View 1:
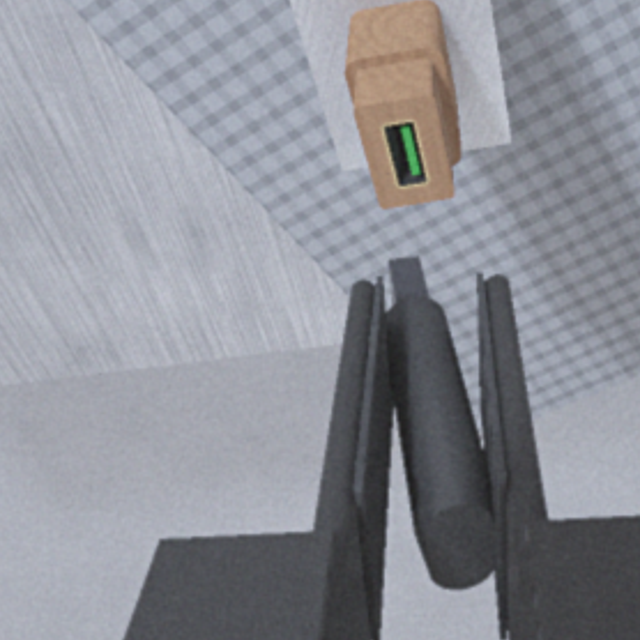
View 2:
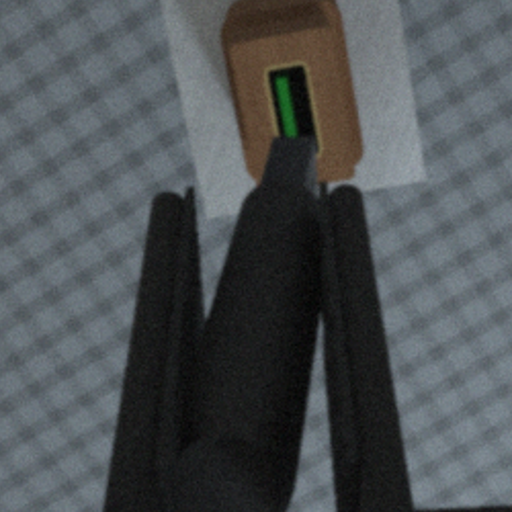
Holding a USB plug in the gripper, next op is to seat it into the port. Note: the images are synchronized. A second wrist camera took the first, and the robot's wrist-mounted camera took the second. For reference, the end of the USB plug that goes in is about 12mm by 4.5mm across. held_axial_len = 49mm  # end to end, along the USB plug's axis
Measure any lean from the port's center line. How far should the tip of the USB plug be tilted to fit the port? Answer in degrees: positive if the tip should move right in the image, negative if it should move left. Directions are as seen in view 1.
+6°

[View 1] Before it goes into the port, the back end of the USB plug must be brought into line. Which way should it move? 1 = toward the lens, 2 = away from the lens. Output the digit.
2

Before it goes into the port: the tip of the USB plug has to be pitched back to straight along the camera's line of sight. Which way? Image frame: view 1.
Toward the lens

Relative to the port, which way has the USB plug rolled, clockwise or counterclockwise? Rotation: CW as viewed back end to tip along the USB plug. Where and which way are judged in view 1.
clockwise
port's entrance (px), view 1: [405, 155]
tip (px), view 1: [406, 293]
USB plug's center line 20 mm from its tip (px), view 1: [423, 375]
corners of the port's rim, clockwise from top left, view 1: [382, 126], [413, 120], [427, 182], [398, 187]
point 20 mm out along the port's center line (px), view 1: [406, 225]
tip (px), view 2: [296, 186]
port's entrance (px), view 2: [293, 112]
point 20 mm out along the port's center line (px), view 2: [295, 148]
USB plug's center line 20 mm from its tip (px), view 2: [275, 285]
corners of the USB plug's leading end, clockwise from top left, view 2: [272, 134], [315, 134], [319, 235], [278, 235]
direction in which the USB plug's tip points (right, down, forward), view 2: [0.08, -0.47, 0.88]
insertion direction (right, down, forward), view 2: [-0.03, -0.29, 0.96]
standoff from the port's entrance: 36.1 mm
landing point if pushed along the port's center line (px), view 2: [293, 113]
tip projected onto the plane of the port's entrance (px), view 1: [405, 154]

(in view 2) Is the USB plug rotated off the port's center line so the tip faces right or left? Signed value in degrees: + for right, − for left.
6
